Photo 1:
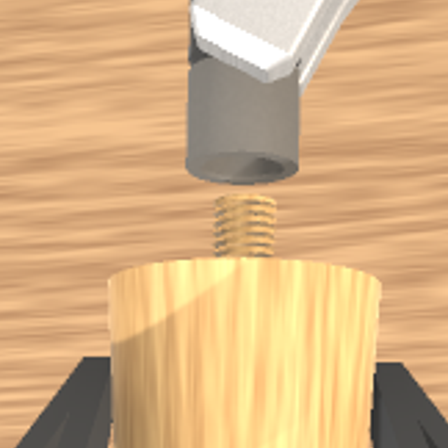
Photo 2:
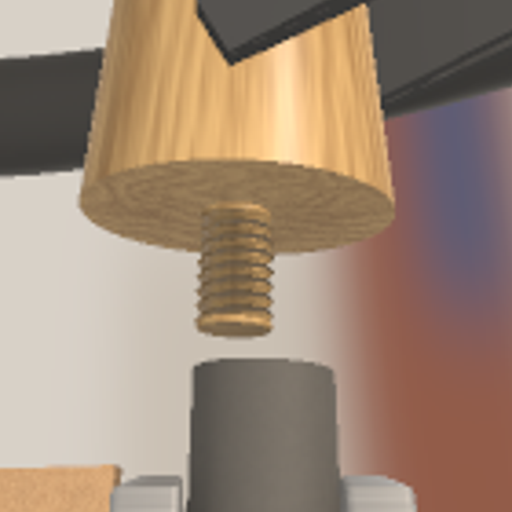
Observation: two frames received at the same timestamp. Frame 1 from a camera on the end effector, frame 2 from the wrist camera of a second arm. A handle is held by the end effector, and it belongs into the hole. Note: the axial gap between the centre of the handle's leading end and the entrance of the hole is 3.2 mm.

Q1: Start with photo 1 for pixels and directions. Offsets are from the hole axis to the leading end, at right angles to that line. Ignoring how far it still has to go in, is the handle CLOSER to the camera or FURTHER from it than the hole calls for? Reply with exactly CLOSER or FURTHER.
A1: FURTHER
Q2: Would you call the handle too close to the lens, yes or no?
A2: No
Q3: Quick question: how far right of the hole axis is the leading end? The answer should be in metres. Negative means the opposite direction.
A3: 0.0004
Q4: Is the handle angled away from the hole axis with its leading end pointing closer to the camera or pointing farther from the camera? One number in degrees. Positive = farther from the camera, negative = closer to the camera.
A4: 0
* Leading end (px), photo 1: (244, 201)
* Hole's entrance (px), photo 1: (242, 169)
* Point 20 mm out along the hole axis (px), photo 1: (238, 332)
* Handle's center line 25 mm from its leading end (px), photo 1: (240, 401)
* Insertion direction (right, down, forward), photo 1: [0.03, -1.00, 0.05]
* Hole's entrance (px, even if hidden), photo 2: (263, 371)
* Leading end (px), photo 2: (234, 330)
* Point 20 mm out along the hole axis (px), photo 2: (263, 155)
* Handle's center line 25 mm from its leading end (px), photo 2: (238, 79)
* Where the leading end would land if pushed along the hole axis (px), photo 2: (233, 369)
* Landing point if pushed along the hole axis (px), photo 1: (245, 175)
